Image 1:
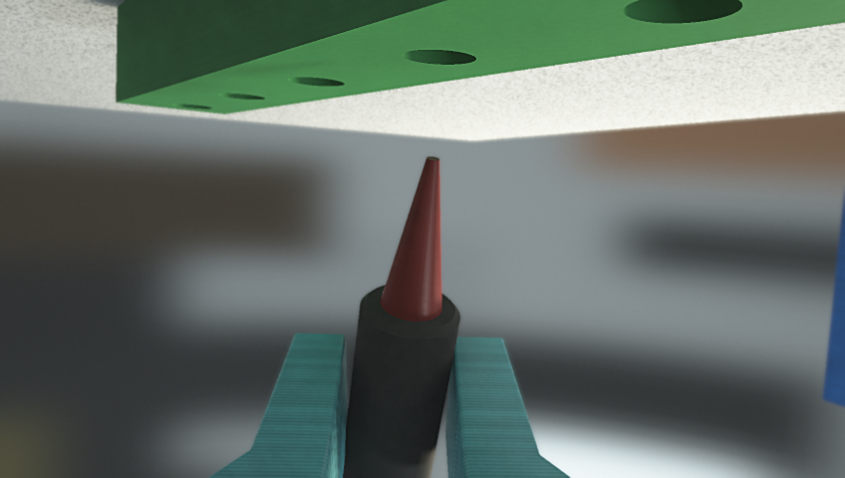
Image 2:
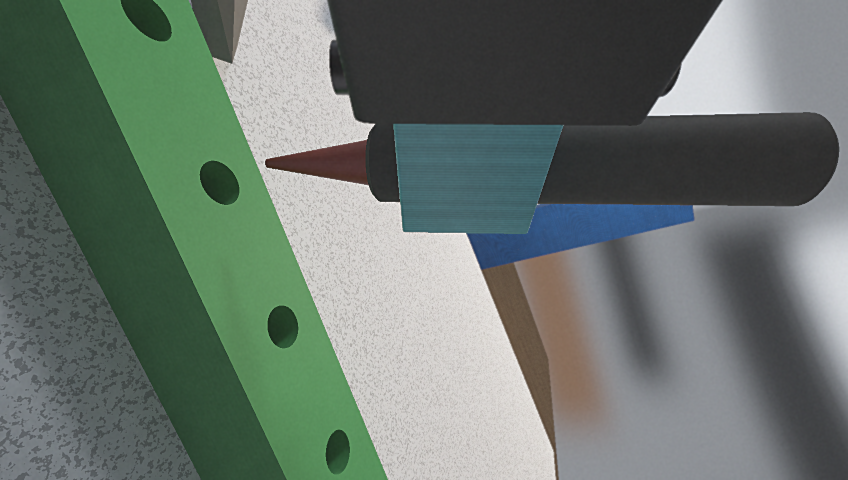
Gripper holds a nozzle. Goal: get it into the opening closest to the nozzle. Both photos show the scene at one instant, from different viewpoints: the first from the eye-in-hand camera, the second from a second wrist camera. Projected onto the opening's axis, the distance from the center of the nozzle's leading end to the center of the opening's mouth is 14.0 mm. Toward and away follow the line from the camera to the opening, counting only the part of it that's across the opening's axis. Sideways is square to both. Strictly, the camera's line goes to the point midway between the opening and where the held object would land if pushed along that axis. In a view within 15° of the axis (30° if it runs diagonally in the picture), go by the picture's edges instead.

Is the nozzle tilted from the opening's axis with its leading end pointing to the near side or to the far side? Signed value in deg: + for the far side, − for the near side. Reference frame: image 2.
-5
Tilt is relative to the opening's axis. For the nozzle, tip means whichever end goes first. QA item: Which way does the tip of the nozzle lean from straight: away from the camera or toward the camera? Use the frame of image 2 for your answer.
The tip leans 5° toward the camera.
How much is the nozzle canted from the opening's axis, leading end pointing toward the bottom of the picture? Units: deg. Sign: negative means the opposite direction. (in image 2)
-19
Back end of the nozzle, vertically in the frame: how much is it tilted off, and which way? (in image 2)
19°, down
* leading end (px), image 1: (433,158)
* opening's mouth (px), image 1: (439,57)
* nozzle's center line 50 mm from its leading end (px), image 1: (391,434)
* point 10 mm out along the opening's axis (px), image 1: (435,129)
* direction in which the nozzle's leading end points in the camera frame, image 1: [0.13, -0.91, -0.40]
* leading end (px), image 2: (267,163)
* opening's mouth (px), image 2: (220,182)
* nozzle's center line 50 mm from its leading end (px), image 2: (505,162)
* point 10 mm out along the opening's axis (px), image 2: (253,169)
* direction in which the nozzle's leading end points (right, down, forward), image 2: [-0.99, -0.03, 0.16]
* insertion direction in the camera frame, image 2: [-0.90, 0.25, 0.35]
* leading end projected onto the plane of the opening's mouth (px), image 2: (220,182)
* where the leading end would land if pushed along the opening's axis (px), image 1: (438,57)
